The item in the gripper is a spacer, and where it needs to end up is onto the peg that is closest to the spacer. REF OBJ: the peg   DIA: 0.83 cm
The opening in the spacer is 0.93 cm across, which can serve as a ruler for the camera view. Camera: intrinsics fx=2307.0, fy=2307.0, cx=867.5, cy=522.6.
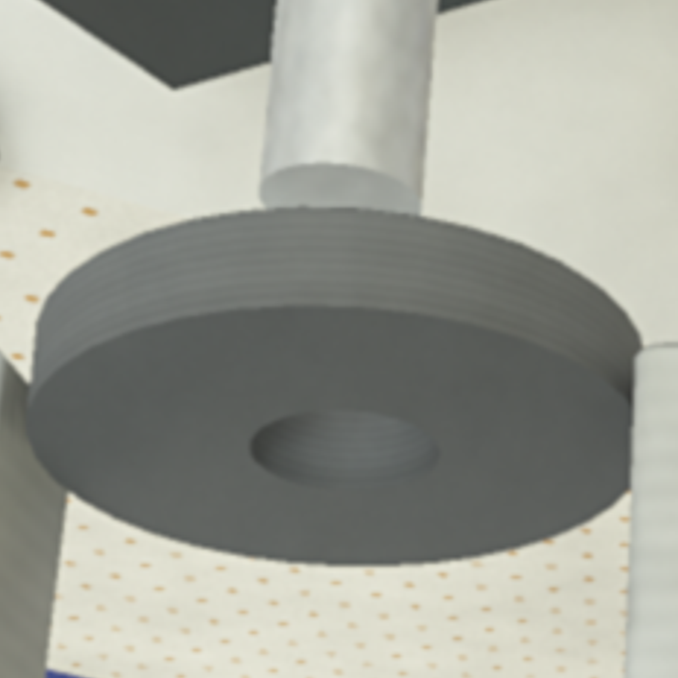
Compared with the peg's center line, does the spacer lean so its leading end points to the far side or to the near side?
far side
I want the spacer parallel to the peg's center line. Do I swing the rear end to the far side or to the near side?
far side
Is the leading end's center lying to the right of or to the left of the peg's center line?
right
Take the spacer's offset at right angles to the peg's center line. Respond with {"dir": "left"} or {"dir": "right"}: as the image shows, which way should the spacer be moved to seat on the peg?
{"dir": "left"}
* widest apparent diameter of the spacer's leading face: 608 px
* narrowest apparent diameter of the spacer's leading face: 276 px
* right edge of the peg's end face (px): (421, 210)
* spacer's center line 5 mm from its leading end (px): (345, 448)
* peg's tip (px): (340, 201)
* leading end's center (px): (348, 359)
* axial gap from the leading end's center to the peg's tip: 8.9 mm
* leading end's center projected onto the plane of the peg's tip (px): (362, 201)
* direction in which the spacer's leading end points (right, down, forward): [-0.06, -0.92, 0.40]
